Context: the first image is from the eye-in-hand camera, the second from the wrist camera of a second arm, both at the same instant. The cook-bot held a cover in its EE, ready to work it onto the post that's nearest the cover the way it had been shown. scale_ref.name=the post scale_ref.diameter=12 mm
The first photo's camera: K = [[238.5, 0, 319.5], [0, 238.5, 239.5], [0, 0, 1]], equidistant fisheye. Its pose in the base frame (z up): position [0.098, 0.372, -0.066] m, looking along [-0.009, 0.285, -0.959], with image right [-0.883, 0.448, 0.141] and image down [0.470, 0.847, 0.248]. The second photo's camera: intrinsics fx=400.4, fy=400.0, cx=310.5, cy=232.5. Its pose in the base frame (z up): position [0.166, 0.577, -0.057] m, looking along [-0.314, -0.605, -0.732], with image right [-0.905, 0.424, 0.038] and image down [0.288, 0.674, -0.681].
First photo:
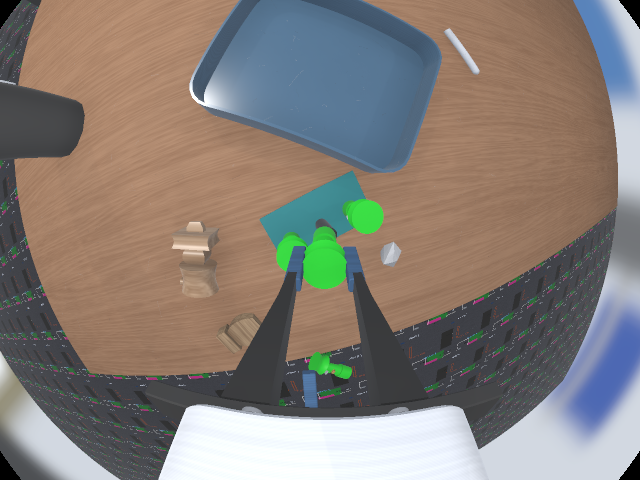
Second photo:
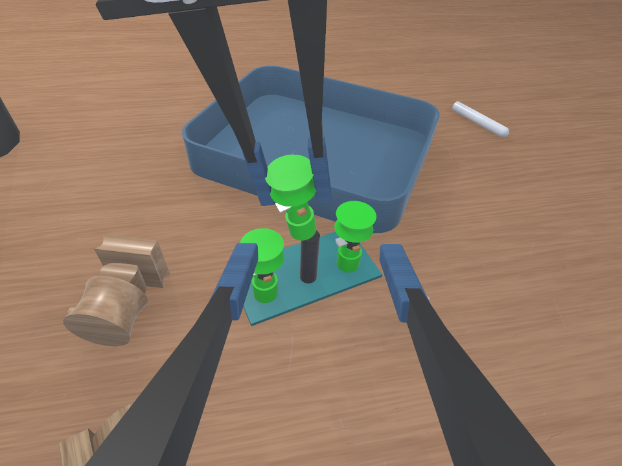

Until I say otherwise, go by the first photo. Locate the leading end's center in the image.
(324, 237)

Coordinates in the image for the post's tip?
(330, 235)

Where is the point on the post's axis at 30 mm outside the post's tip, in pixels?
(338, 246)

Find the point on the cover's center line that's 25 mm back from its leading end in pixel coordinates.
(324, 250)

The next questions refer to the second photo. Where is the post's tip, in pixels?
(310, 233)

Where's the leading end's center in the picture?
(302, 229)

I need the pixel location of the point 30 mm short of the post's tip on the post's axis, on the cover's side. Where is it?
(312, 198)

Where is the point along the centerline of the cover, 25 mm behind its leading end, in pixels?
(296, 203)

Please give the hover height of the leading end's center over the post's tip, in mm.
3.5

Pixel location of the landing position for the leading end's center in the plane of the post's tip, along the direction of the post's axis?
(302, 233)

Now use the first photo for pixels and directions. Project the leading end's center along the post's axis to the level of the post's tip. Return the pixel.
(323, 235)

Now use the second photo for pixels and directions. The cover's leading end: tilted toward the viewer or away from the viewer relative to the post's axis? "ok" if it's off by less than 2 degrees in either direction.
Away

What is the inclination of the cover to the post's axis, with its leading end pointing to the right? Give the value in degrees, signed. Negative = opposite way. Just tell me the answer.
9

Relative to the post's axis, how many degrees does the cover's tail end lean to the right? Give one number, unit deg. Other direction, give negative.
-9
